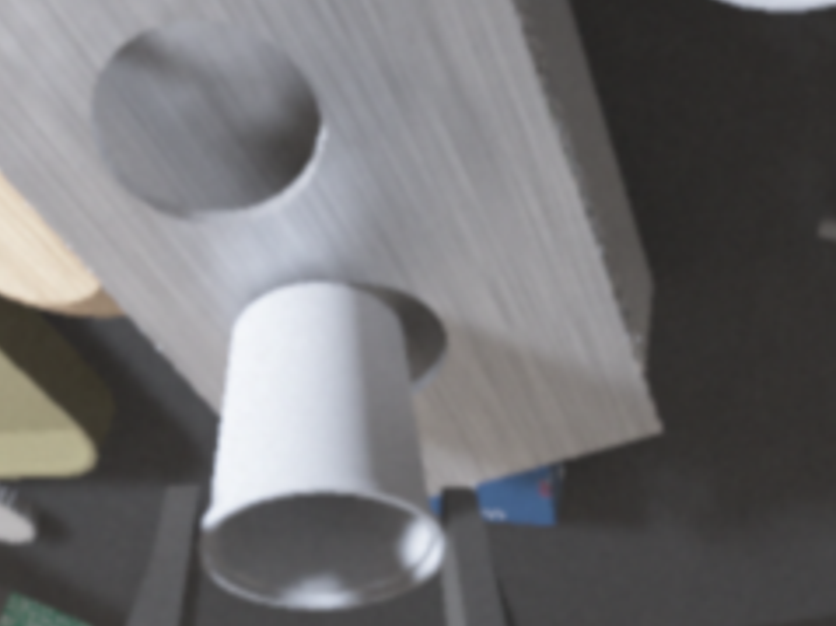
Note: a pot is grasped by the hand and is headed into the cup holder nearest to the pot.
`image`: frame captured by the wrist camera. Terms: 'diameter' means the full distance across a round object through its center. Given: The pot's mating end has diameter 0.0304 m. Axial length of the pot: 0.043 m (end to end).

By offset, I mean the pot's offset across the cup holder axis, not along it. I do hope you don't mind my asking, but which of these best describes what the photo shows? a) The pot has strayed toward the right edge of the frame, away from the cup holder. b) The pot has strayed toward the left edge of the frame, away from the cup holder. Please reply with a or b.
b
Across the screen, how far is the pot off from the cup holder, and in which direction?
7 mm to the left
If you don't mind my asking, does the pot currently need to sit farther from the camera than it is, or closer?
farther
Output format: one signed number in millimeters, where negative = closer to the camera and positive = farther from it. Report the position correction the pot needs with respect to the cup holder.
3
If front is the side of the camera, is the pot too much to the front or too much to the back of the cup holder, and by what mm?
Too much to the front, 3 mm.
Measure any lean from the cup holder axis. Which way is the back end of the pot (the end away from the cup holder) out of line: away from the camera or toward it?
Away from the camera
